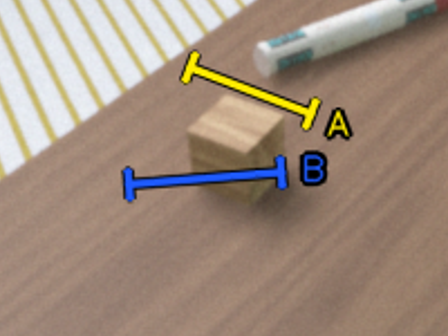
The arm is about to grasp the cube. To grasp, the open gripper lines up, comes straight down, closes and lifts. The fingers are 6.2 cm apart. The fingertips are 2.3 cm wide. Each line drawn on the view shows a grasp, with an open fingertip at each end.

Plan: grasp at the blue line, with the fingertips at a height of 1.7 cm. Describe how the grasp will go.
It slips out as the fingers close.
